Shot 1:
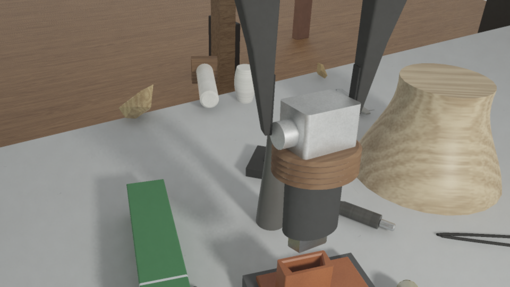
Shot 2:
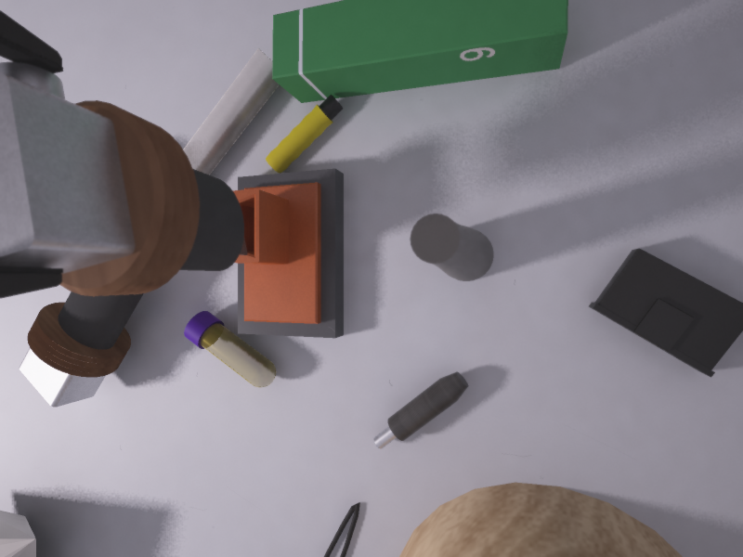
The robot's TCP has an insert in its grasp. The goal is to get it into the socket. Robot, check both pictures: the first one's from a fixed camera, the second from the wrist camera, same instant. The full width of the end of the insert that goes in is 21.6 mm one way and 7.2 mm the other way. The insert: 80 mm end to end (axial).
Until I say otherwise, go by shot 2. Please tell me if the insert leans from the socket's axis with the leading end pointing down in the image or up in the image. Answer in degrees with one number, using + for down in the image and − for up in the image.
1
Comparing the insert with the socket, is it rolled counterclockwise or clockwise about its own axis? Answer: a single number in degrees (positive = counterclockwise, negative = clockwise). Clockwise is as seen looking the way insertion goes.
12
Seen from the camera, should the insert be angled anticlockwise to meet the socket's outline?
No
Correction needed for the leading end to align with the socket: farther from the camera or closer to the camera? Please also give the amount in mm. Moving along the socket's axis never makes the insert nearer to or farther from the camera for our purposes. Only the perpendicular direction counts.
Farther, 2.8 mm
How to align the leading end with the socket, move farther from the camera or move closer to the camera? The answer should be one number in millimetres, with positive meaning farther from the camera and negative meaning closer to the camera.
2.8
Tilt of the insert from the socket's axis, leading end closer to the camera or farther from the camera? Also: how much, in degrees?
Farther, 4°
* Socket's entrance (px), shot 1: [305, 262]
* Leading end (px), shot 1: [308, 244]
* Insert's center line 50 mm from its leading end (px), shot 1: [315, 159]
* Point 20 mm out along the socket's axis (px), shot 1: [309, 233]
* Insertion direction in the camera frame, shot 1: [-0.04, 0.87, 0.50]
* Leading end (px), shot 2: [233, 227]
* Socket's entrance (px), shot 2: [244, 226]
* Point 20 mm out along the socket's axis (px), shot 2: [208, 219]
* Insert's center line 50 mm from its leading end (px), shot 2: [116, 203]
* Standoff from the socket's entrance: 10.2 mm
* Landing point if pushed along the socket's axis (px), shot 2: [250, 231]
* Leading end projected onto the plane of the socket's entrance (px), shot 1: [306, 258]
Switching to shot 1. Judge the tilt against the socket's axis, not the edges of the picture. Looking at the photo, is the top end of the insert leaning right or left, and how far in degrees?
Left, 2°
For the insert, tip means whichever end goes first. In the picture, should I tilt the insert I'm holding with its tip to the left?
Yes
